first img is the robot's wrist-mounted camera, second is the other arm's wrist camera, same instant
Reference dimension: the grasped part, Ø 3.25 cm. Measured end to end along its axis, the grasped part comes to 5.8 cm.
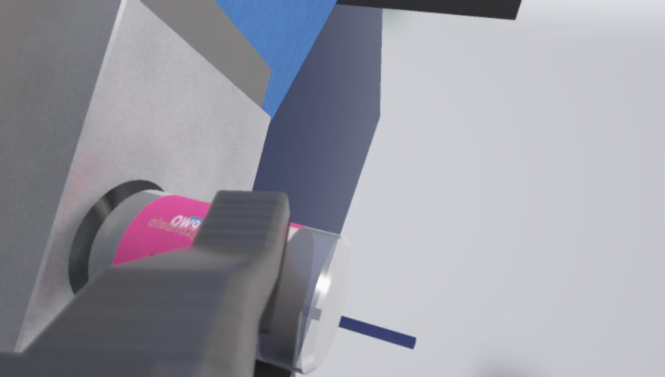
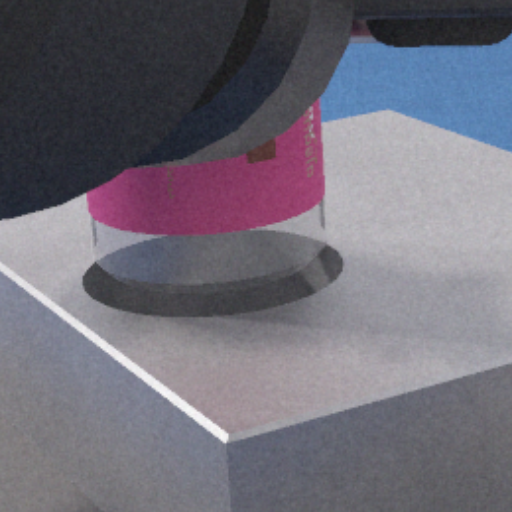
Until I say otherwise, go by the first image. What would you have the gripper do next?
It's lined up and straight, so push it straight in.
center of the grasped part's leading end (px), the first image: (134, 246)
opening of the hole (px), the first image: (129, 244)
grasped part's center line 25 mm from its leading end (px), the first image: (214, 269)
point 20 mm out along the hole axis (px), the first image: (192, 262)
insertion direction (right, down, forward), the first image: [-0.95, -0.20, 0.24]
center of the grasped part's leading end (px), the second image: (211, 257)
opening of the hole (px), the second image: (212, 270)
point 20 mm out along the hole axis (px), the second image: (202, 130)
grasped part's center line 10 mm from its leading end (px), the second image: (205, 188)
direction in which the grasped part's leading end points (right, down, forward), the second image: [0.07, 0.97, 0.22]
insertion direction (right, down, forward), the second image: [0.07, 0.97, 0.22]
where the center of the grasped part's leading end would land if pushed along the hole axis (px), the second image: (212, 270)
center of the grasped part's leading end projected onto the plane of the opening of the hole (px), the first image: (128, 244)
